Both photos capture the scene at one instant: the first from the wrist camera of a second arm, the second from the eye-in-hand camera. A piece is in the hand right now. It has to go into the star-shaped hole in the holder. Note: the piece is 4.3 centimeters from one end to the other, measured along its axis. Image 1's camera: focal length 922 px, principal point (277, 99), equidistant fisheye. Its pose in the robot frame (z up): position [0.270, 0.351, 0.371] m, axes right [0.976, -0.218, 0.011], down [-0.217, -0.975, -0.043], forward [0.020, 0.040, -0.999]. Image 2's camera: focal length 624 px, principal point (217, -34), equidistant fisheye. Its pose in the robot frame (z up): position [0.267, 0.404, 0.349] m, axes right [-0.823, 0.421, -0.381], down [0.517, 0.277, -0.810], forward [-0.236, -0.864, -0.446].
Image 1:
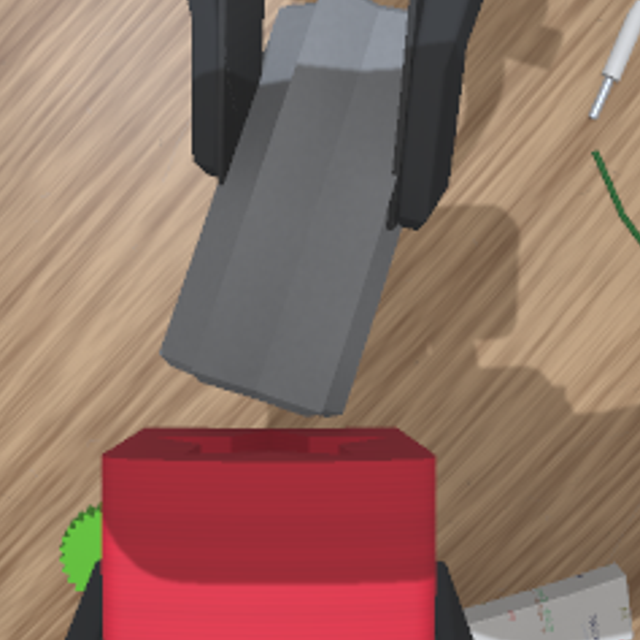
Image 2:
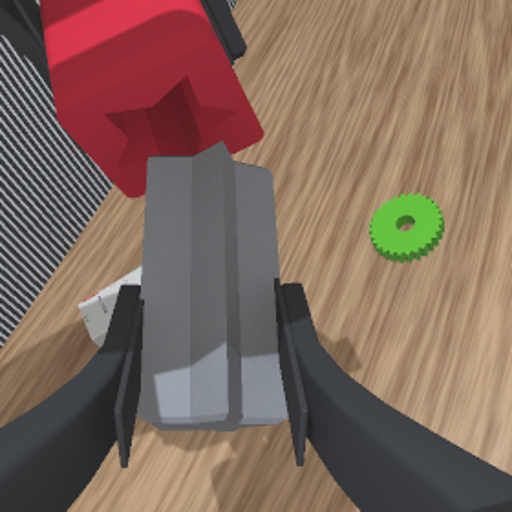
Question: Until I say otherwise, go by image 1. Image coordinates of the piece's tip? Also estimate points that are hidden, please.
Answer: (250, 394)
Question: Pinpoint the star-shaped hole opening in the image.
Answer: (269, 442)
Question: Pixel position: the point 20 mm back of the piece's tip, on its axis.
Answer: (309, 214)
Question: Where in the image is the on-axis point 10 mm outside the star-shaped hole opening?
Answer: (269, 337)
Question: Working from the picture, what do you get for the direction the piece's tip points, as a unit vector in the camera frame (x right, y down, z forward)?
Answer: [-0.31, 0.91, -0.26]
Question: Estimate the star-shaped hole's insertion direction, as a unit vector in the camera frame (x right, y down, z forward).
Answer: [0.00, 0.97, -0.26]
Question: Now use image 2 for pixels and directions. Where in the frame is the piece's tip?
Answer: (206, 169)
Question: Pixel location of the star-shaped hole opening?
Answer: (168, 129)
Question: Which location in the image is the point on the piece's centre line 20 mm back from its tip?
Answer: (207, 280)
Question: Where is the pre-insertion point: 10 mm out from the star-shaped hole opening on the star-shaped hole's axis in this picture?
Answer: (185, 176)
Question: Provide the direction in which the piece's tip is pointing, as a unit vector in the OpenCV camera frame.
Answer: [-0.01, -0.67, 0.74]
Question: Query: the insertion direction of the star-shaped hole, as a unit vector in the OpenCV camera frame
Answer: [-0.31, -0.55, 0.78]
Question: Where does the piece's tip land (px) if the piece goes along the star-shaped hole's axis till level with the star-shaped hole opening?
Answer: (199, 152)
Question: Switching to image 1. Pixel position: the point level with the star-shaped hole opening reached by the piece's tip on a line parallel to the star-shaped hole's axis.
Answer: (250, 432)
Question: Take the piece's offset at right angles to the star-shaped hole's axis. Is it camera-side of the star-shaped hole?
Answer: No.
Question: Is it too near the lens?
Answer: No
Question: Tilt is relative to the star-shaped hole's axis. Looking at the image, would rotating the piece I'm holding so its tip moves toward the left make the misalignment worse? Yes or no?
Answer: Yes
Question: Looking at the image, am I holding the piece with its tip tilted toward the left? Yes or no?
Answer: Yes
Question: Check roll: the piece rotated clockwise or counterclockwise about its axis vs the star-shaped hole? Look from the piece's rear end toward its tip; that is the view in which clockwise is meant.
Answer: Counterclockwise
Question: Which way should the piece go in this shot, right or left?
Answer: It should go right.
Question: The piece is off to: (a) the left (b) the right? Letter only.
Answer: a
